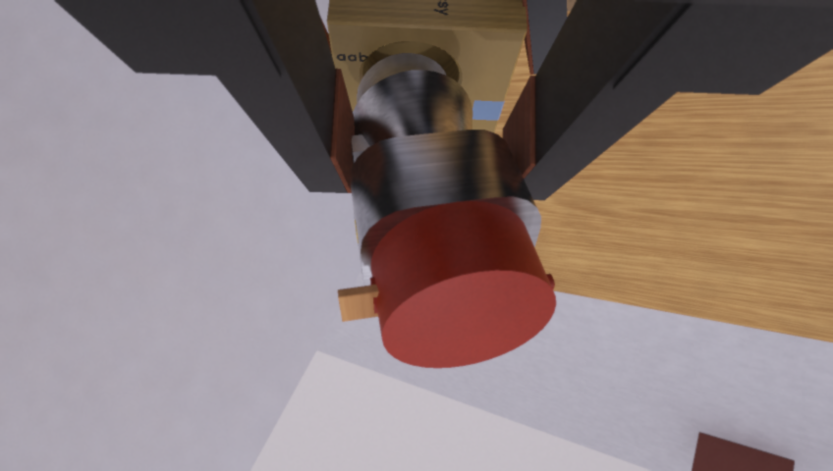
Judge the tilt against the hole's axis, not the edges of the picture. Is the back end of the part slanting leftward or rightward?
It slants rightward.
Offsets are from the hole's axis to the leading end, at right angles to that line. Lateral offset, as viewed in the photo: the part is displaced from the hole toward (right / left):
Left
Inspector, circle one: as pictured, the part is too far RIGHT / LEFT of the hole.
Left
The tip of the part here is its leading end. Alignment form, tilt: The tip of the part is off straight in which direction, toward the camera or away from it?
The tip is off straight by 18° away from the camera.
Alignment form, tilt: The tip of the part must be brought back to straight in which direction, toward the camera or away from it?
The tip must be brought back 18° toward the camera.
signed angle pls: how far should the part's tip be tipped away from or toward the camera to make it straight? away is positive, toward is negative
-18°
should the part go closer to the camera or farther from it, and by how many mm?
closer to the camera, 1.1 mm
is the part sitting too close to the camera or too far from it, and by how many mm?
too far from the camera, 1.1 mm
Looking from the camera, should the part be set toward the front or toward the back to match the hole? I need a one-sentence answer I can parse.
It should be set toward the front.
